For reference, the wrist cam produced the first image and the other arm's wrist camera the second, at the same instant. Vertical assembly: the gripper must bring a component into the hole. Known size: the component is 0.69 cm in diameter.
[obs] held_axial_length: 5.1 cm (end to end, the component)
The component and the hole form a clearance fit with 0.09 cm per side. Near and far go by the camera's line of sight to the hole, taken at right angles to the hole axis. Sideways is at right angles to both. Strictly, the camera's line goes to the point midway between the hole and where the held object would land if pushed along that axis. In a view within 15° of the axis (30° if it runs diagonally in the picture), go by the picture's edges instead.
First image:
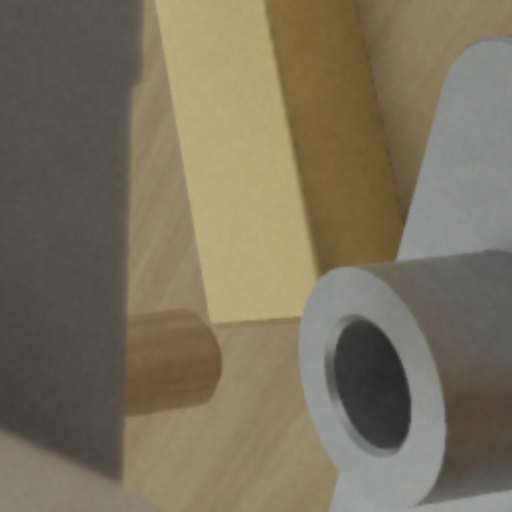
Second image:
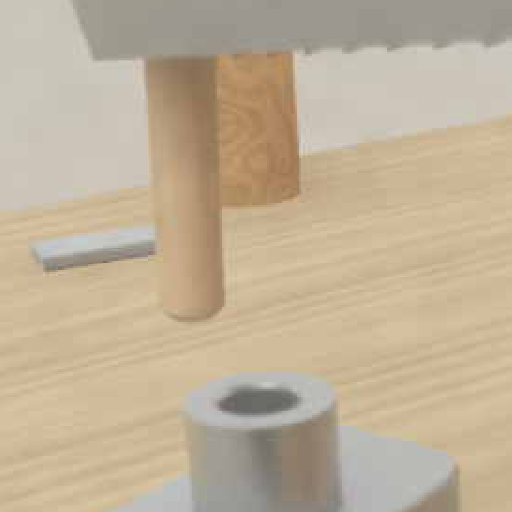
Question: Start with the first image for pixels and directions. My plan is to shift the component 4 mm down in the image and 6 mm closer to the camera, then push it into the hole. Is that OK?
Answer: Not yet. Tilt the component's back end 2.6° farther from the camera, pivoting on its leading end. Then make that move, and push it straight in.
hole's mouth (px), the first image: (365, 385)
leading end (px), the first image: (204, 354)
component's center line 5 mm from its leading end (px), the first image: (144, 363)
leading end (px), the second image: (192, 315)
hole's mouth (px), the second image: (259, 398)
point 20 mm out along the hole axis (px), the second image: (244, 211)
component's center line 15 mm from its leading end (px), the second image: (185, 173)
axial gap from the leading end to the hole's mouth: 9 mm
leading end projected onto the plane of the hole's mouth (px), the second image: (200, 391)
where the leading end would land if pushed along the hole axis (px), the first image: (306, 341)
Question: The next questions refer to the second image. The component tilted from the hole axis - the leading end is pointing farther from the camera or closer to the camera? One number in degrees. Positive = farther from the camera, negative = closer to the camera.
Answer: 1.3
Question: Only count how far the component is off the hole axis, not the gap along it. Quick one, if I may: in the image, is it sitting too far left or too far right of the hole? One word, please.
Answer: left
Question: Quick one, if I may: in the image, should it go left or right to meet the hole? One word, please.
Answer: right
